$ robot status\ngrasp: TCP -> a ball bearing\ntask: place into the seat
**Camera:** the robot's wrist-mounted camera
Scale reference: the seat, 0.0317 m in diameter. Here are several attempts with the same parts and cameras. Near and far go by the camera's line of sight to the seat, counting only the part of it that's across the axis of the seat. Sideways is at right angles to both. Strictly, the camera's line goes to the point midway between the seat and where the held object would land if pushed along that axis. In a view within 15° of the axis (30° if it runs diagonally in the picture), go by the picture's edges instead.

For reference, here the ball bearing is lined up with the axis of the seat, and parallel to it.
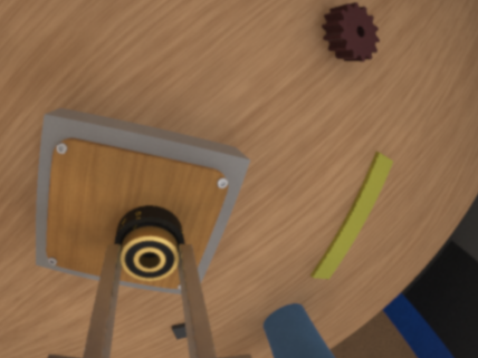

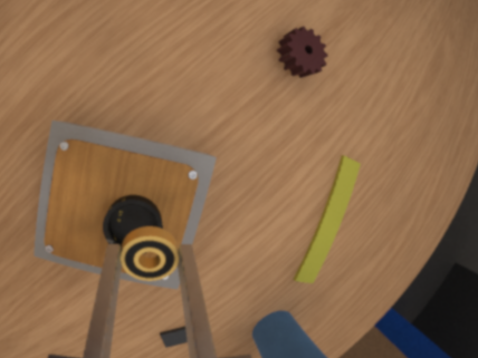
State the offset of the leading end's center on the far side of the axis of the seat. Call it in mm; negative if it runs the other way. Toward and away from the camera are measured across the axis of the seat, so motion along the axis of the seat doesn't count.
0
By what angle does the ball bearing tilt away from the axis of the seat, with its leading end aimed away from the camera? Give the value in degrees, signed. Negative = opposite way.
-11.2

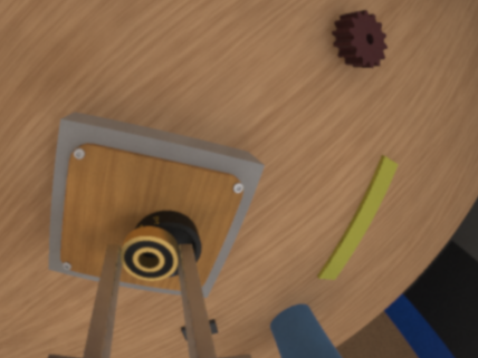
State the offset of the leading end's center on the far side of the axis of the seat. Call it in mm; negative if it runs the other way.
-4
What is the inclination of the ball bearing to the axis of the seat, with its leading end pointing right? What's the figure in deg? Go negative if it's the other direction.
6.7
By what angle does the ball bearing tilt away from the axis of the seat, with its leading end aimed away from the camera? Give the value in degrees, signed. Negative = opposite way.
-0.1

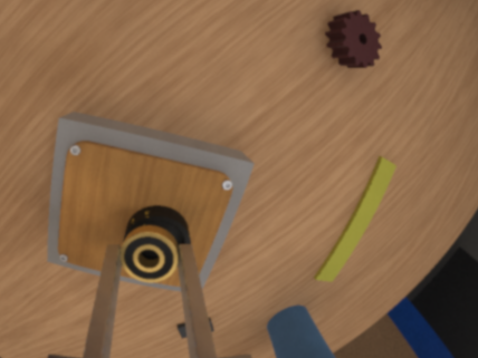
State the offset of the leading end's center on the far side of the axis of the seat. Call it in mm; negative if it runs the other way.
-3
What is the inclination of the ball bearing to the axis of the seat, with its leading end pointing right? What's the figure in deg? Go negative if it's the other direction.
4.8
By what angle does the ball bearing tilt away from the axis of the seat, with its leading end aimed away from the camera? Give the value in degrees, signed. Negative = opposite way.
8.9

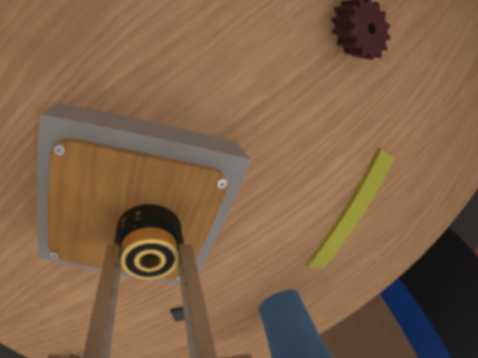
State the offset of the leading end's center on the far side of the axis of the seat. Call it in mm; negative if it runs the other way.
-2
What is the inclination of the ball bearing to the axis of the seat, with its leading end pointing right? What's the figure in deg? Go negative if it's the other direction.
-3.4
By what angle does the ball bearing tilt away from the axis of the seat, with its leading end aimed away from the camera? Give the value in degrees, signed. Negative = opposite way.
0.1

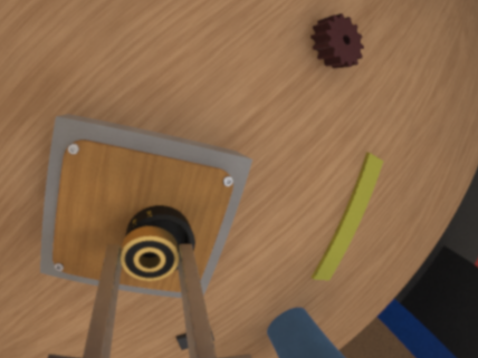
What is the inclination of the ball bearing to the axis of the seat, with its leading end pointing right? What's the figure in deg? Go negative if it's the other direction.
3.5
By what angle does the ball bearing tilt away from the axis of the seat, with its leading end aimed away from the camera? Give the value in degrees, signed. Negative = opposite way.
-5.0

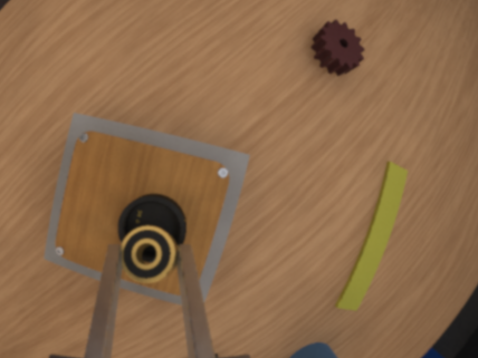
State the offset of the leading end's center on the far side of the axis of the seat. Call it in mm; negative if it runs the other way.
11
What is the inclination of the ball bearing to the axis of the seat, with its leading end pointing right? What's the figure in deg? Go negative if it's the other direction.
19.4
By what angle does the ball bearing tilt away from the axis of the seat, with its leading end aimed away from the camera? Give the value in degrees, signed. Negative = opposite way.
17.8

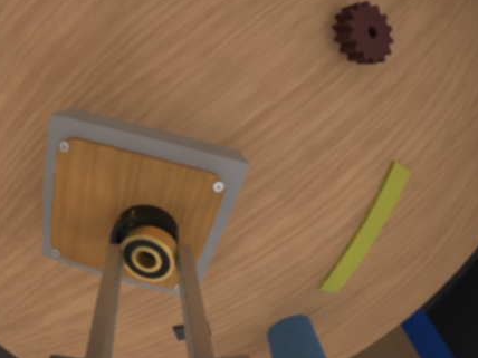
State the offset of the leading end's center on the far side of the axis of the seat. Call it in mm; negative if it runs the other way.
-3
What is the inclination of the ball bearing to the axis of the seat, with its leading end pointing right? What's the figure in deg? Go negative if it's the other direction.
11.4
